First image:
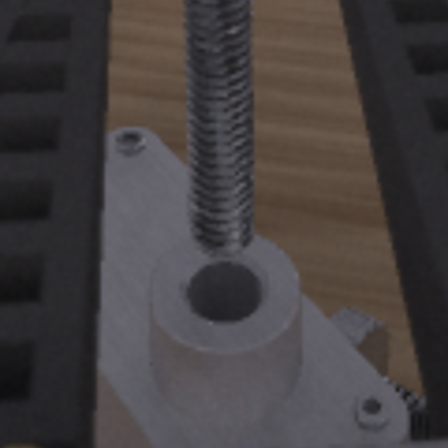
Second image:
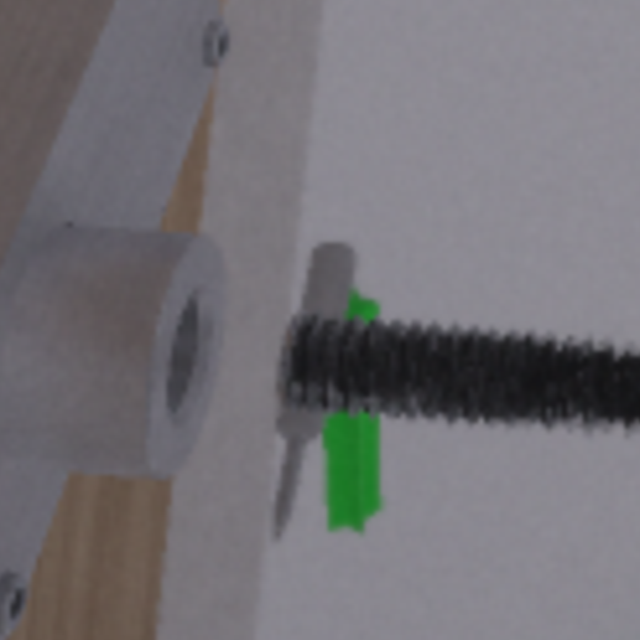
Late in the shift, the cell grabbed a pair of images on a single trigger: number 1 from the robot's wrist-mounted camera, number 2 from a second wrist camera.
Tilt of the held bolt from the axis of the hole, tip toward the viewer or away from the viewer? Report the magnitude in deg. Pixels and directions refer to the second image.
0 degrees
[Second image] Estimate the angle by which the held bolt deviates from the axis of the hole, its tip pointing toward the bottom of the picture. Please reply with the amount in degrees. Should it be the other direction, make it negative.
0
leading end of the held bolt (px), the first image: (222, 233)
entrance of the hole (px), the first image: (224, 285)
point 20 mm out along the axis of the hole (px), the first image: (222, 173)
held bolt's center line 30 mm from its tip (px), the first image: (219, 59)
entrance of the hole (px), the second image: (191, 355)
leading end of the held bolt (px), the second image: (289, 360)
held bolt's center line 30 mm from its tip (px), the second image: (601, 385)
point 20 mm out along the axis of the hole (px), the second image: (401, 372)
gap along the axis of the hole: 9.3 mm
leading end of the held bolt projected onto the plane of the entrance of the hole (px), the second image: (191, 352)
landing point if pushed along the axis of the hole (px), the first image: (223, 284)
